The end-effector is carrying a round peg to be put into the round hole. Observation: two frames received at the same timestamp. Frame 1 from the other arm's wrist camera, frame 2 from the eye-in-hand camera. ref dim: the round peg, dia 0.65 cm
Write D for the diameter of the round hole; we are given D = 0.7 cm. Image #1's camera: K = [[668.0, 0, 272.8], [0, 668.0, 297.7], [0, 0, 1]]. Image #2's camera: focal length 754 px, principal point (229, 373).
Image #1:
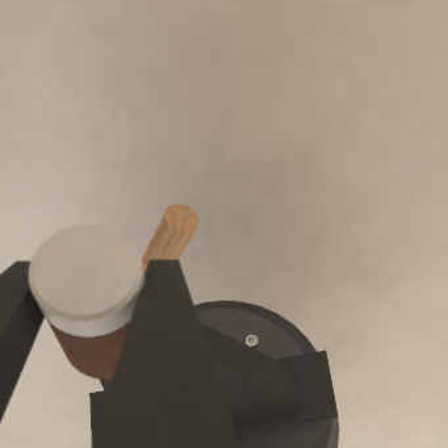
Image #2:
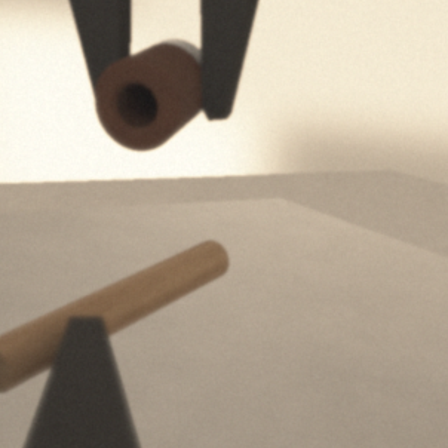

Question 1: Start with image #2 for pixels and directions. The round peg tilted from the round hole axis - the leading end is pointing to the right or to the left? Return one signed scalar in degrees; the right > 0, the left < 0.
19.7
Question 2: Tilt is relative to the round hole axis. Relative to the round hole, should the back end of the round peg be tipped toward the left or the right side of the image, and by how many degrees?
Toward the right side, 19.7 degrees
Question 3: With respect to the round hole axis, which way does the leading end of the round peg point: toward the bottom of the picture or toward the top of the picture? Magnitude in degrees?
3.2 deg down
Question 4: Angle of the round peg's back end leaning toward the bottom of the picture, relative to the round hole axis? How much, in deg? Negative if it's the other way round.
-3.2
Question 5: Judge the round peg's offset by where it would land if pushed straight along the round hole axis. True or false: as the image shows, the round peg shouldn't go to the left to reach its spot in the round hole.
False
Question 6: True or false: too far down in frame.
True
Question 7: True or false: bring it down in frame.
False
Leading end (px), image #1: (182, 218)
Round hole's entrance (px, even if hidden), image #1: (109, 337)
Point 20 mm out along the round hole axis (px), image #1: (122, 377)
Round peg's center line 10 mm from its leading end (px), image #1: (166, 247)
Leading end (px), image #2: (213, 259)
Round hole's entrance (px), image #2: (135, 107)
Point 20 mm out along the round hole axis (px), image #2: (88, 137)
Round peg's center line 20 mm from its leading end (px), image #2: (138, 295)
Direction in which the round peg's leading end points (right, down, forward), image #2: [0.53, -0.39, 0.75]
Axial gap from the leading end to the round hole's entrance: 3.0 mm
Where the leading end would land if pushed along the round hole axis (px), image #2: (217, 252)
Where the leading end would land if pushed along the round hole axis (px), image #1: (181, 209)
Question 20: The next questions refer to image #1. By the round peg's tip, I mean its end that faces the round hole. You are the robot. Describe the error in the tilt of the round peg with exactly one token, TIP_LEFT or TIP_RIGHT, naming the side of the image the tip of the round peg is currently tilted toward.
TIP_RIGHT
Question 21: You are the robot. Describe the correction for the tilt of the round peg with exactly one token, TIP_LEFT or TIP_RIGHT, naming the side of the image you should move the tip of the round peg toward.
TIP_LEFT
